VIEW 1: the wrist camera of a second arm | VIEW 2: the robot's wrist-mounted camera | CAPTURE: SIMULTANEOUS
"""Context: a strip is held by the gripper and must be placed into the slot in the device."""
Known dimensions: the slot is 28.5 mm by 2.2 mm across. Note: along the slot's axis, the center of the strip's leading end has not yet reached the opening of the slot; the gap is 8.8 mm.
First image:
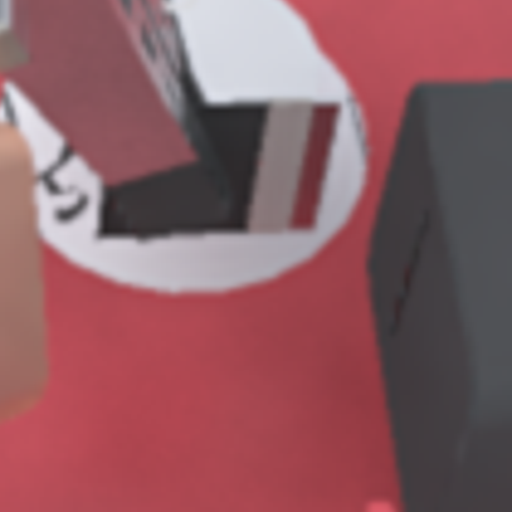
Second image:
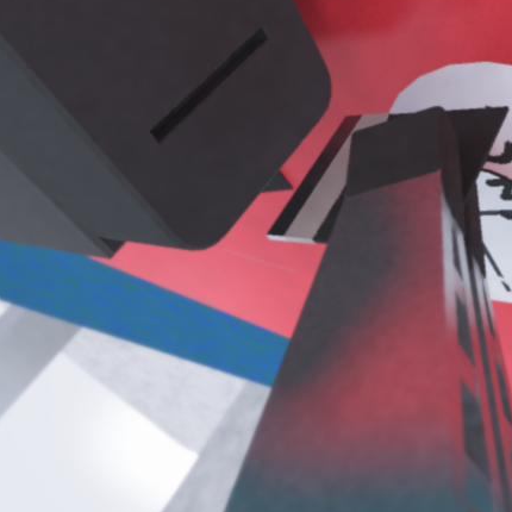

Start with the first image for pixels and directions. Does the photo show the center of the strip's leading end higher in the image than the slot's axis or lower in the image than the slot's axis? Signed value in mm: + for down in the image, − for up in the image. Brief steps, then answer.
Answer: Leading end at (327, 165), slot at (407, 277)
Gap along the axis ≈ 8.8 mm
Pushed straight in, it lands at (389, 164)
Its miss has a component of 113.8 px up in the image
Scale that way ≈ 7.17 px/mm
Offset = 113.8 / 7.17 = 15.9 mm
=> -15.9

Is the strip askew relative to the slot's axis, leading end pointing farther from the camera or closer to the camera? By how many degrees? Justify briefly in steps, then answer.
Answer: If it were straight, the strip would be seen about 80° from end-on
It's seen about 77° from end-on
Its rear end leans 80 - 77 = 3° closer to the camera, so its leading end points farther from the camera
=> Farther, 3 deg

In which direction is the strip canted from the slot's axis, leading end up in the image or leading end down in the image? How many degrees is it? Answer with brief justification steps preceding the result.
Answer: Leading end at (327, 165)
10 mm back along its center line: (257, 168)
If it were straight, that would be at (257, 167)
The difference has a component of 1.7 px down in the image
At about 7.06 px/mm, that's 1.7 / 7.06 = 0.2 mm
Its rear end leans asin(0.2 / 10) = 1° that way, so its leading end points up in the image
=> Up, 1 deg

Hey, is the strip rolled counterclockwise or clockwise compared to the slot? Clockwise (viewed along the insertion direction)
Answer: Counterclockwise

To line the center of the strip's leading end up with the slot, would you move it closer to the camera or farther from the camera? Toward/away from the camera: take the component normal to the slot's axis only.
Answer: Closer

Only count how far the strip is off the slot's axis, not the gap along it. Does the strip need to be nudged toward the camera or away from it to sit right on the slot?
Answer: Toward it
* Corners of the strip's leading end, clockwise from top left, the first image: (341, 95), (342, 101), (314, 231), (313, 225)
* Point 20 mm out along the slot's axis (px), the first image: (262, 280)
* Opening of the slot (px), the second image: (215, 80)
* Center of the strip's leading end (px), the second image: (310, 173)
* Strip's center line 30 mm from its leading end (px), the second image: (463, 174)
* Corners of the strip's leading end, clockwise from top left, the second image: (345, 116), (348, 120), (270, 239), (265, 234)
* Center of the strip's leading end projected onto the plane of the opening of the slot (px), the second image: (273, 172)

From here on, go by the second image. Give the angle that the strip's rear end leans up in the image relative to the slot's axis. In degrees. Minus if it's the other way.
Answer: 1

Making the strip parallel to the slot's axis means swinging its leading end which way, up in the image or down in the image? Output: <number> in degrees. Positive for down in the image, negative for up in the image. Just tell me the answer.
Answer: -1

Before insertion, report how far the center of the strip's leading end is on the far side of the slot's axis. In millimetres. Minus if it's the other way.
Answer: 11.1

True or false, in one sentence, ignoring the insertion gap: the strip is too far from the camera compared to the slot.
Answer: True, it is too far from the camera.

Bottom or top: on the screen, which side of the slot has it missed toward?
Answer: bottom

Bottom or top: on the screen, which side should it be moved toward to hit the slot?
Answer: top
